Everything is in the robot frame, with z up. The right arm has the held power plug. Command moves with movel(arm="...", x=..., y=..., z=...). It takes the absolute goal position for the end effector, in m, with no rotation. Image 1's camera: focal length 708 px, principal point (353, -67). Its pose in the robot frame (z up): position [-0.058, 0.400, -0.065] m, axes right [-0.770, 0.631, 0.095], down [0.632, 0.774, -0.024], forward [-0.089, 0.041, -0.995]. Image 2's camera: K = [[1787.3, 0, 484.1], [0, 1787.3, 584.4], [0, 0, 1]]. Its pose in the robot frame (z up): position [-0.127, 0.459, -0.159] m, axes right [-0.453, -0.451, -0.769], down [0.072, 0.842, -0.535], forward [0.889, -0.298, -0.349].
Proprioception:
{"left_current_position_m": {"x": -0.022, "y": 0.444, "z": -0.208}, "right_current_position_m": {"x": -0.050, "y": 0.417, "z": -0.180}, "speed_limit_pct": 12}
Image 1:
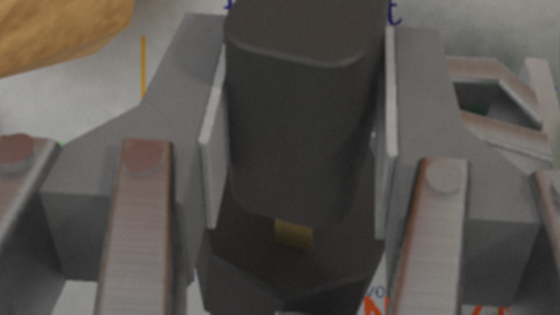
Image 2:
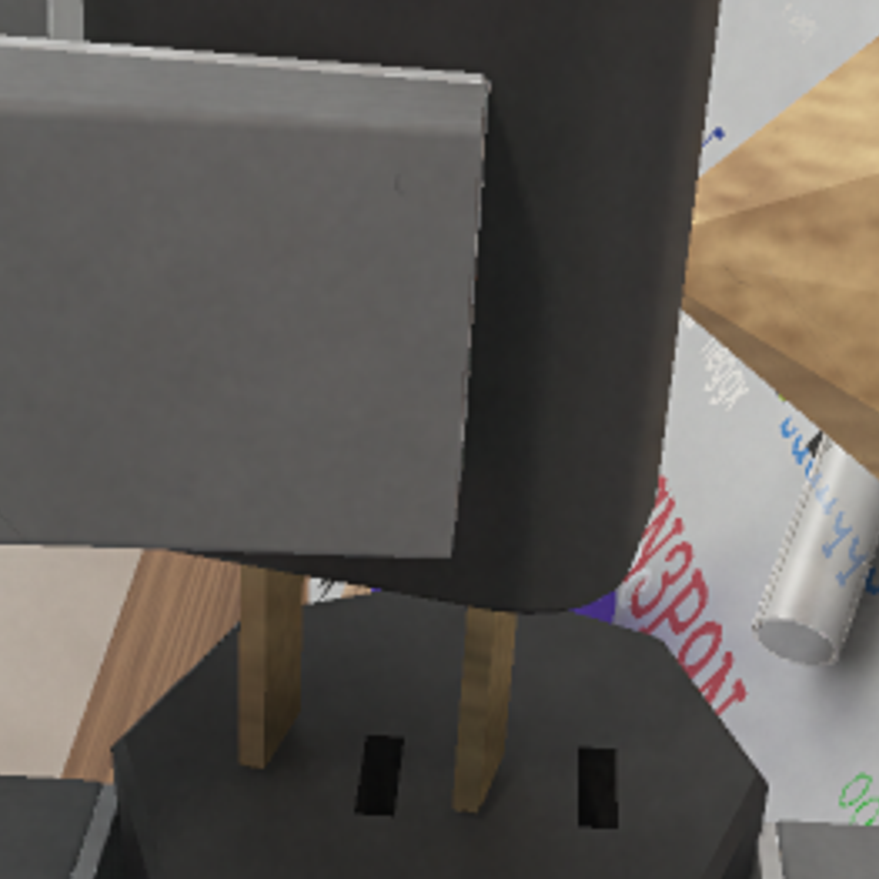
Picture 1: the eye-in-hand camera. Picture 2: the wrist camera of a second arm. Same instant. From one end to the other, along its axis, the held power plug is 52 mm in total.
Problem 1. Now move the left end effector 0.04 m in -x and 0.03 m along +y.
movel(arm="left", x=-0.062, y=0.474, z=-0.208)
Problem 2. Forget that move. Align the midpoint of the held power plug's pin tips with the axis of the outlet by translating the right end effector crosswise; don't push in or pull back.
movel(arm="right", x=-0.053, y=0.415, z=-0.185)
